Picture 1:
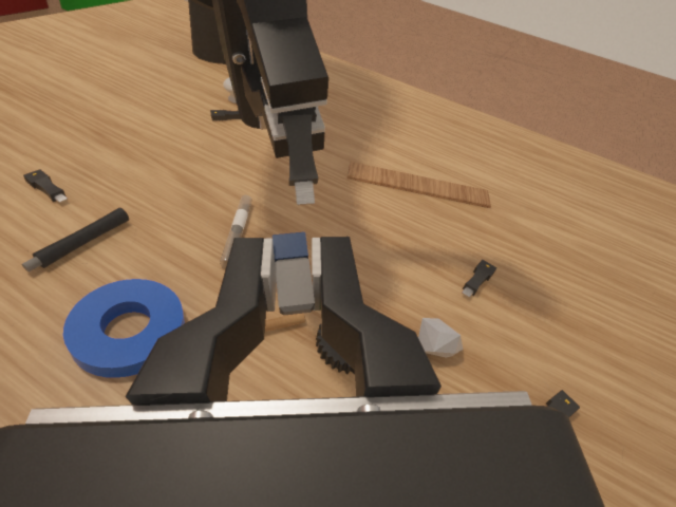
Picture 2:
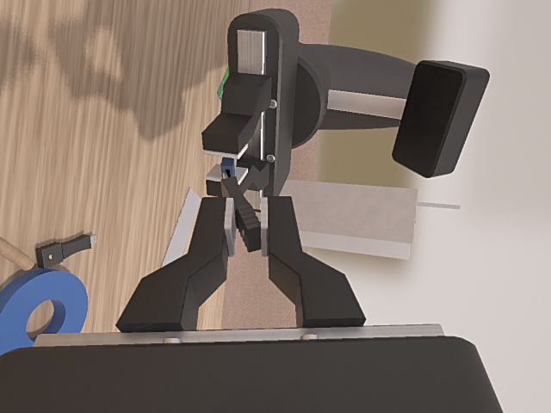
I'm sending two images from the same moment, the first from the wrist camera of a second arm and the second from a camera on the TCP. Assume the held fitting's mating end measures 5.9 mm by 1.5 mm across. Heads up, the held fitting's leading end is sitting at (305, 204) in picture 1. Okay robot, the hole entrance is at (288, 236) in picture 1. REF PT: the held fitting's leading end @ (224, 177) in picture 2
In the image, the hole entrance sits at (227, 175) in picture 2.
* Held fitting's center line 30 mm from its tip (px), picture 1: (296, 113)
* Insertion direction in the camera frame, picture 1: [0.15, 0.90, -0.42]
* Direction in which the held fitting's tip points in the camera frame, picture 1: [0.11, 0.99, -0.09]
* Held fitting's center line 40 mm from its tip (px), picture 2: (254, 239)
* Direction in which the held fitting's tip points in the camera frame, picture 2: [-0.37, -0.59, 0.72]
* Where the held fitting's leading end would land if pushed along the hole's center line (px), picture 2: (226, 163)
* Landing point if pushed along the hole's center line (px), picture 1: (309, 234)

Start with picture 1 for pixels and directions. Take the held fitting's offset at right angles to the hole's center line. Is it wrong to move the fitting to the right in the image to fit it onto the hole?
Yes

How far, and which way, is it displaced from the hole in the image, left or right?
6.4 mm right

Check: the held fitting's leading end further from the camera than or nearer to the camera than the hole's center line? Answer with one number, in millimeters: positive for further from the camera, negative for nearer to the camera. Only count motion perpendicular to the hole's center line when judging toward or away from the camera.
0.2

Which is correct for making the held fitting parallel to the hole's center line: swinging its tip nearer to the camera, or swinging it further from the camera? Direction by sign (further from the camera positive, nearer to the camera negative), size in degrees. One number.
-20

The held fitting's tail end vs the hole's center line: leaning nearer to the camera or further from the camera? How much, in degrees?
Nearer, 20°
